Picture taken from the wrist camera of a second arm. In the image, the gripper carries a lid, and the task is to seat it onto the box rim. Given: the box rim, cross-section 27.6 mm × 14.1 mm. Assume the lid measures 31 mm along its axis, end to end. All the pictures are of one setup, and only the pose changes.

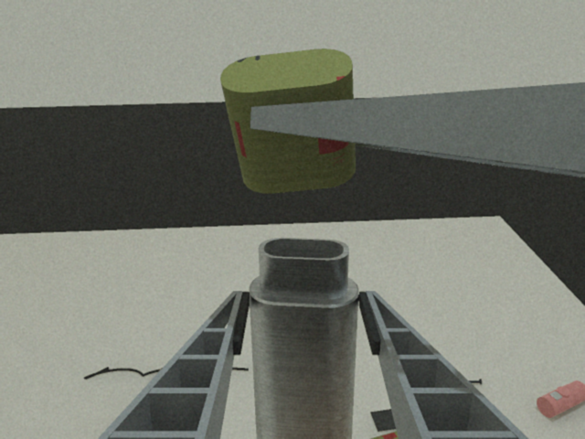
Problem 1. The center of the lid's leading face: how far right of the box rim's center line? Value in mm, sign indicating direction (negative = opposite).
-1
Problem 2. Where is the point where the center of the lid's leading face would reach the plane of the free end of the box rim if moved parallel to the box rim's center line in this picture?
[299, 251]
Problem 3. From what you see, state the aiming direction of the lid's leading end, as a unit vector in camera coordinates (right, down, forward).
[0.11, 0.72, 0.69]

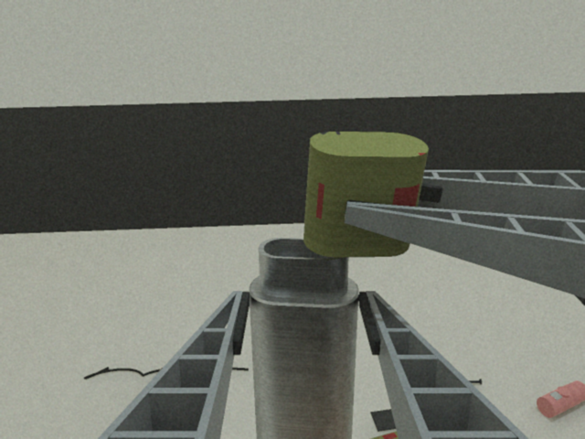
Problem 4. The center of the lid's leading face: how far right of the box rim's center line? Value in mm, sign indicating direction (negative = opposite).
16
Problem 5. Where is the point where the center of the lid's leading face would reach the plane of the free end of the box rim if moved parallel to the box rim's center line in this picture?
[355, 250]
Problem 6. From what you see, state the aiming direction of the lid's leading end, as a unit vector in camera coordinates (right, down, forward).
[-0.05, 0.87, 0.49]

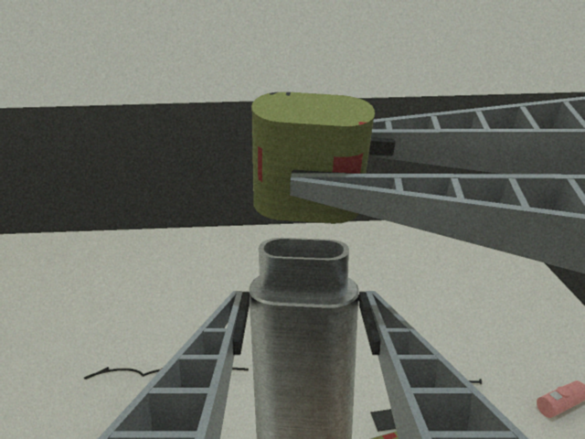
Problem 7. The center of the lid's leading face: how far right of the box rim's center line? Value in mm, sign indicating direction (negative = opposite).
1
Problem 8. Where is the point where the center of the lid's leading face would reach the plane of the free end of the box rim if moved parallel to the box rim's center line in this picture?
[306, 245]
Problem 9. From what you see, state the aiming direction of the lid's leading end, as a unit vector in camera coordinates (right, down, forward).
[-0.03, 0.79, 0.61]
